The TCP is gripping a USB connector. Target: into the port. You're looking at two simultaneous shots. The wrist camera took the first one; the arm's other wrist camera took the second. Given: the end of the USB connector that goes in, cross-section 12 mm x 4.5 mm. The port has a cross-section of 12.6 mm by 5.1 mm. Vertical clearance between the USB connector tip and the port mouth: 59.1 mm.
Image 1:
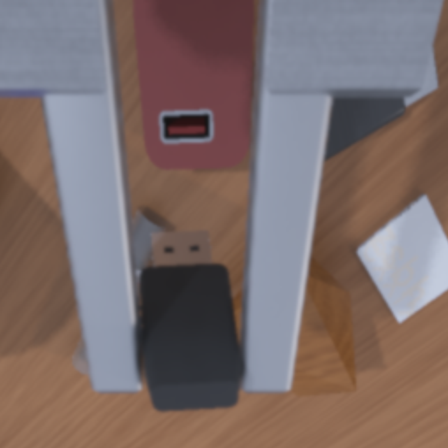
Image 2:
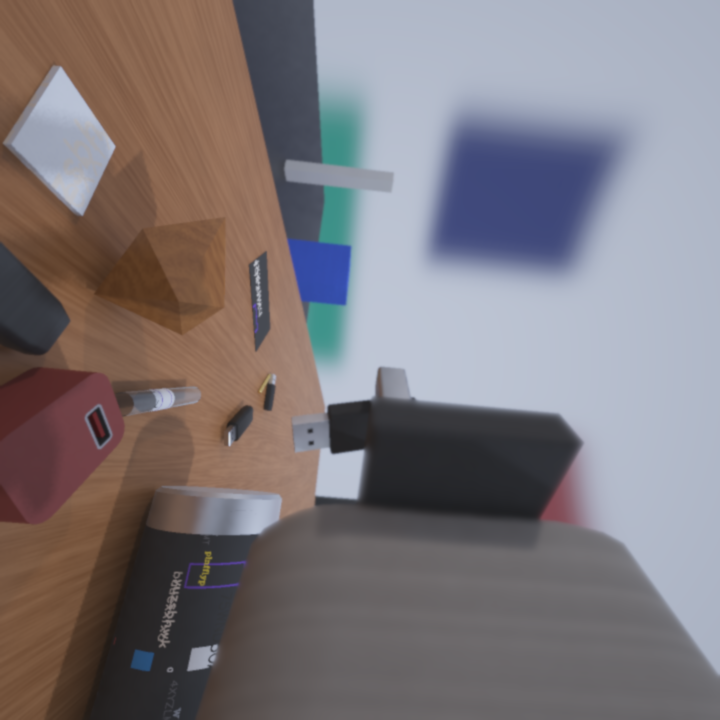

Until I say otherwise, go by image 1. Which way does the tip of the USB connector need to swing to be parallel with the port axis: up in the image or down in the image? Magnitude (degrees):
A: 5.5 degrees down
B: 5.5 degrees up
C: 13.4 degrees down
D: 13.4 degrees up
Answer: C
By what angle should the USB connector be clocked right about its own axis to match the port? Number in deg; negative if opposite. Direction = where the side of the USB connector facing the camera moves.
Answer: -1.6
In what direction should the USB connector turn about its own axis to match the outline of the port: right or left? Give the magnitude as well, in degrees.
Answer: left, 1.6 degrees
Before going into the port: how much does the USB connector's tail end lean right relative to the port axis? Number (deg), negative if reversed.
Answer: 4.6
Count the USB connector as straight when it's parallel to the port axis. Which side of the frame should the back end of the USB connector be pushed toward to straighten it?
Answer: Left
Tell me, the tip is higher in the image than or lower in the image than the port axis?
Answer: lower
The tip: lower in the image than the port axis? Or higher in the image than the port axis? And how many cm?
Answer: lower, 0.47 cm
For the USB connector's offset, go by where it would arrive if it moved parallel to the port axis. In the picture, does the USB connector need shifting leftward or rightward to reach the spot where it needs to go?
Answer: It needs shifting rightward.
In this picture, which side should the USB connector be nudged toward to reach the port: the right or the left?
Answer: It should be nudged toward the right.
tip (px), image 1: [180, 241]
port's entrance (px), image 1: [186, 126]
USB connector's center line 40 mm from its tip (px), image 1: [194, 386]
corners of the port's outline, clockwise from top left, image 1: [162, 115], [210, 113], [210, 138], [163, 139]
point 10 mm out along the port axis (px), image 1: [186, 138]
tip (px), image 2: [292, 434]
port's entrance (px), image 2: [99, 426]
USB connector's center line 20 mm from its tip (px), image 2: [352, 426]
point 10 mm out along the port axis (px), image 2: [132, 429]
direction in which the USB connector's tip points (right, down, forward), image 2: [-0.98, 0.09, -0.20]
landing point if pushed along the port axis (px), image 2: [110, 418]
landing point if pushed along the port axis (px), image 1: [184, 148]
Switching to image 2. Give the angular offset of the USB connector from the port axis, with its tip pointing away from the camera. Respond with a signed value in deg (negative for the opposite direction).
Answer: -6.6
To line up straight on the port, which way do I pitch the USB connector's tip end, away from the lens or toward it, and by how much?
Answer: Away from the lens, 6.6°
